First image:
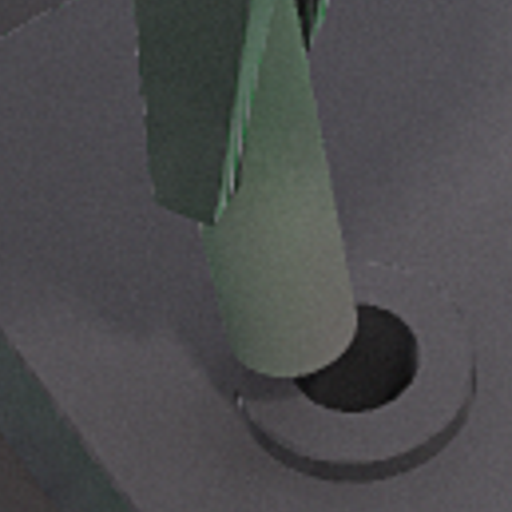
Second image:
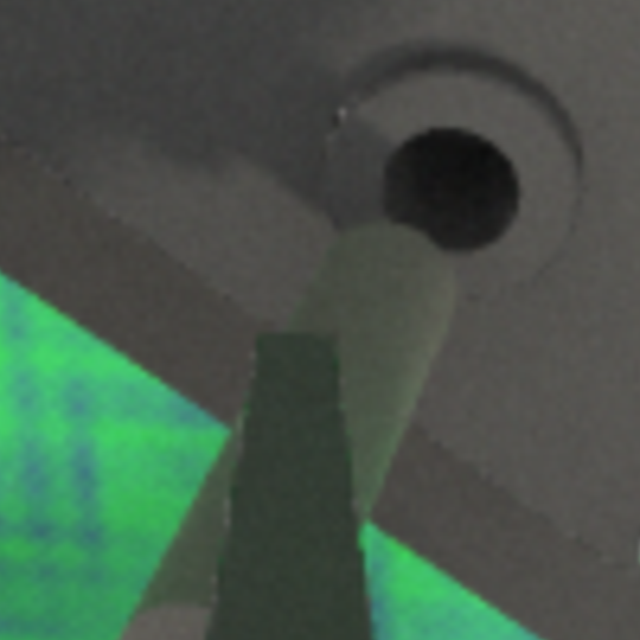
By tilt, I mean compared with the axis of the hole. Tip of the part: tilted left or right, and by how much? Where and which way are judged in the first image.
Right by 3°
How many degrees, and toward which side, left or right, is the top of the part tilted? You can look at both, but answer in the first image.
3 degrees, left
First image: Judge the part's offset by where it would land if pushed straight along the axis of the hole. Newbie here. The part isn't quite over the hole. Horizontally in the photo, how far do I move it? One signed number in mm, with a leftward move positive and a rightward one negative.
-4.5 mm
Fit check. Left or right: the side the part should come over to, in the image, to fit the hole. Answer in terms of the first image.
Right
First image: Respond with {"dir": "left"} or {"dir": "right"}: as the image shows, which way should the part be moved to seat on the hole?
{"dir": "right"}
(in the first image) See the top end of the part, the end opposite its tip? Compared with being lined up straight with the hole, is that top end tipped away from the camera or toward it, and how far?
Away from the camera, 4 degrees.
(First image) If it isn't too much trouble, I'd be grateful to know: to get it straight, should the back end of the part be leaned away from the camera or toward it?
Toward
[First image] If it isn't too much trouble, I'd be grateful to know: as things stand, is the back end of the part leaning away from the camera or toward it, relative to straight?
Away
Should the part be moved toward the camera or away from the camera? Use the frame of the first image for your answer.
away from the camera
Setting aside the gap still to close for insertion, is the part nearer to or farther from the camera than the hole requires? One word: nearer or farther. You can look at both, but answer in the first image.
nearer
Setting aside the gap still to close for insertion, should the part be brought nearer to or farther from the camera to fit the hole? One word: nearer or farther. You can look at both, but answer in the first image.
farther
